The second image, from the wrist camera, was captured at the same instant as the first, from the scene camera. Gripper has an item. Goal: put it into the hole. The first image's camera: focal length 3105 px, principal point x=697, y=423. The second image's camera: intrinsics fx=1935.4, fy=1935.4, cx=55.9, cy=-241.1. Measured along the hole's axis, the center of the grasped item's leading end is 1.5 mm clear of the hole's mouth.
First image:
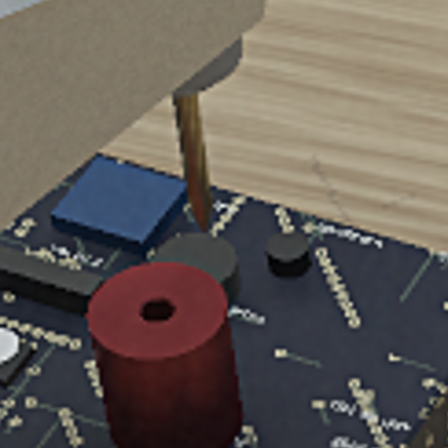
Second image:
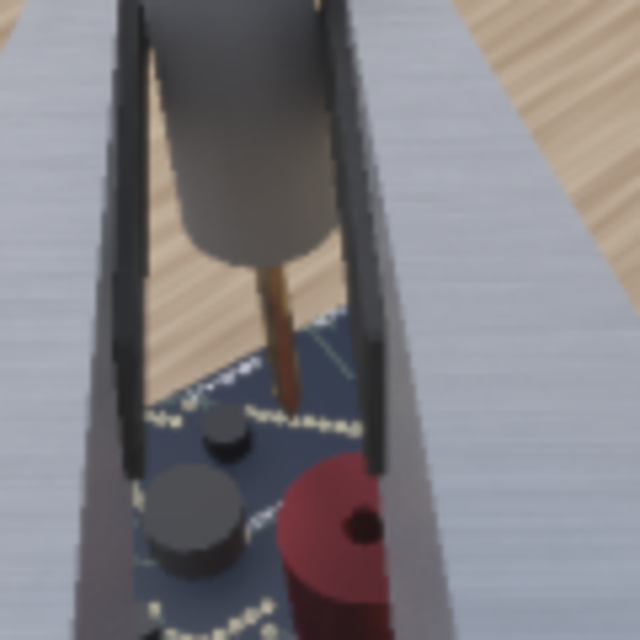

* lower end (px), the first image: x=204, y=231
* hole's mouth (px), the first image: x=157, y=309
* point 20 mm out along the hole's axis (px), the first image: x=125, y=127
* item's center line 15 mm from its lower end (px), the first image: x=185, y=96
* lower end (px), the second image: x=292, y=420
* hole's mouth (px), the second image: x=365, y=524
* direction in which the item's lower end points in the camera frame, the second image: [0.16, 0.85, 0.50]
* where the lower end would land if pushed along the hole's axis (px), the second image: x=294, y=435
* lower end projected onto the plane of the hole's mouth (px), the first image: x=206, y=244
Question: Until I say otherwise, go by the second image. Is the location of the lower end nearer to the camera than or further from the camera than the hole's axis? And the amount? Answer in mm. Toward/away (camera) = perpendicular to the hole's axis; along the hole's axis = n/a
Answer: further, 8 mm
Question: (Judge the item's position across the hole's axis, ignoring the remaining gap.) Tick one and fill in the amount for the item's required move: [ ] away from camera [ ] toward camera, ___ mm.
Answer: Toward camera, 8 mm
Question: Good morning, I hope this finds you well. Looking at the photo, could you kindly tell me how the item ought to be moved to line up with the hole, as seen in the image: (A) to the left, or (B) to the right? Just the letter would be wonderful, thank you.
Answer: B
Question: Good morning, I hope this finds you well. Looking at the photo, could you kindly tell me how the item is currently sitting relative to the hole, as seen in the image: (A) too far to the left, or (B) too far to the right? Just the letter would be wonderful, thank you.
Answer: A
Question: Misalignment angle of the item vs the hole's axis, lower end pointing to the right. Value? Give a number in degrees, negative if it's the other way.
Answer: -1
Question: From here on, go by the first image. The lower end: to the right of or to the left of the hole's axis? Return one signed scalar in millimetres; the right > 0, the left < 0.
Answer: 5
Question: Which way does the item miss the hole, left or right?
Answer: right
